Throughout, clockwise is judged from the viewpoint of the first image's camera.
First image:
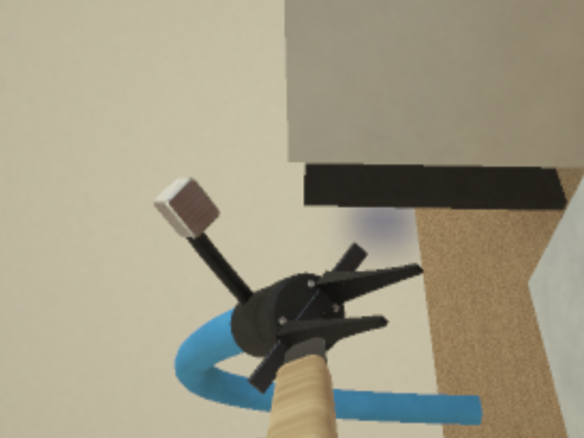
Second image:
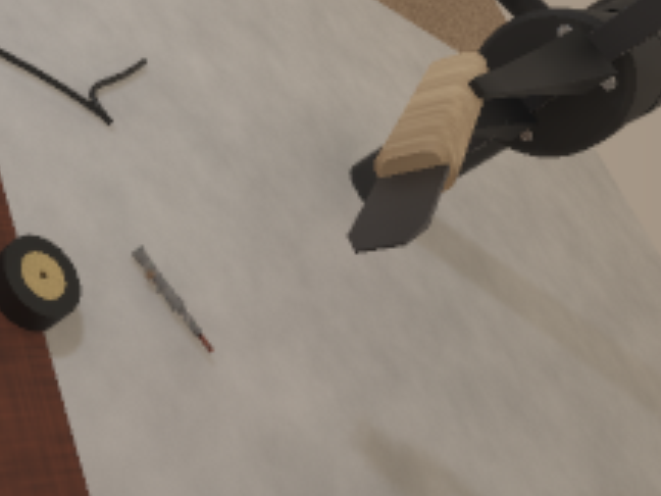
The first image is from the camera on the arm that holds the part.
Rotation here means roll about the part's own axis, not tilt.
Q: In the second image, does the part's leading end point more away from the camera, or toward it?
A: Toward
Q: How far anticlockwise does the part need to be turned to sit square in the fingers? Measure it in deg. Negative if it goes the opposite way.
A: -22.6
